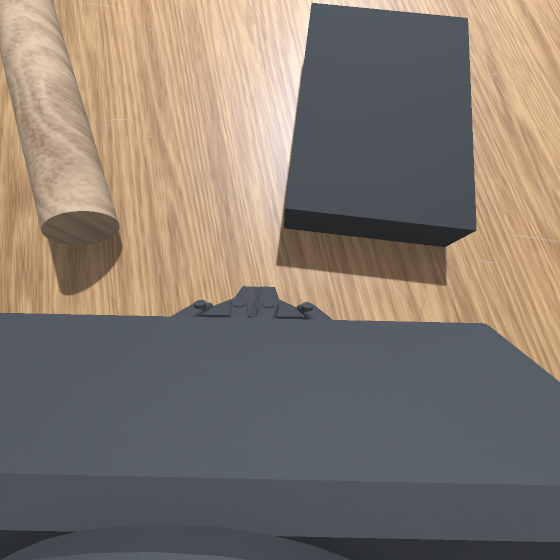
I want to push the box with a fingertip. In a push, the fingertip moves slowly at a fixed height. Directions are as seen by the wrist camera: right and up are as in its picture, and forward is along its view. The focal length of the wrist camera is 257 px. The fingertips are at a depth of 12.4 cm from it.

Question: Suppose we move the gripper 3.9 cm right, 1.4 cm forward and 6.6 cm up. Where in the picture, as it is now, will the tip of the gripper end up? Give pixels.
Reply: [333, 175]

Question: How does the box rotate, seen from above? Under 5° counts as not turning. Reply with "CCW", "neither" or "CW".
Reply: neither

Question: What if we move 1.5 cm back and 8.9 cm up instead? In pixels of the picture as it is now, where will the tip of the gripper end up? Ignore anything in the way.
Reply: [256, 92]

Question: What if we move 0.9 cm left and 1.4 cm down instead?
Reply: [240, 328]

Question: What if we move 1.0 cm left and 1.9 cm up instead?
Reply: [239, 261]

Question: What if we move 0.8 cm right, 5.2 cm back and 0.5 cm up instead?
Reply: [270, 297]
